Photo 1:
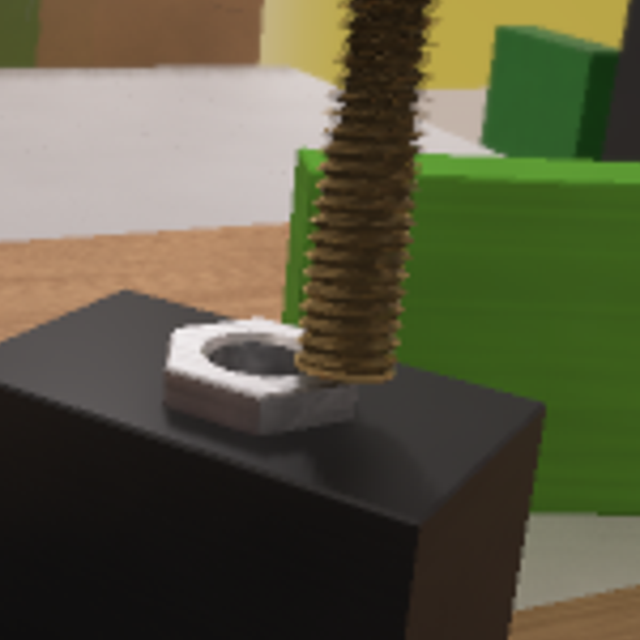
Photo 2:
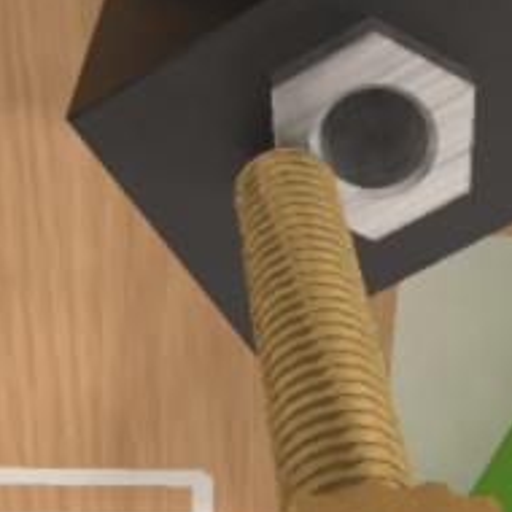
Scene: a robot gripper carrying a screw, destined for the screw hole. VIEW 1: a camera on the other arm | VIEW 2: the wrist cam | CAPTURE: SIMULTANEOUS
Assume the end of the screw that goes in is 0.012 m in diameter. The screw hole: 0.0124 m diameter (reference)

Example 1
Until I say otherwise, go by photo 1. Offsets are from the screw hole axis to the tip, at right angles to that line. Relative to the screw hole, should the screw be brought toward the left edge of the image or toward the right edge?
It should be brought toward the left edge.

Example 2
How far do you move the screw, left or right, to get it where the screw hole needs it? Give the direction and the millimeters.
9.8 mm left

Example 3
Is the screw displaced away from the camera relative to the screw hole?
No

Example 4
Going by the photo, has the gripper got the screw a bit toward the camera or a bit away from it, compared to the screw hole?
A bit toward the camera, 5.6 mm.

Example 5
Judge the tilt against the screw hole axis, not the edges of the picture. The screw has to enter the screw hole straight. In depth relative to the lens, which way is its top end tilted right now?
Away from the lens

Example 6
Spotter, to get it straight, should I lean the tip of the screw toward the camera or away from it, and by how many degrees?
Away from the camera, 8°
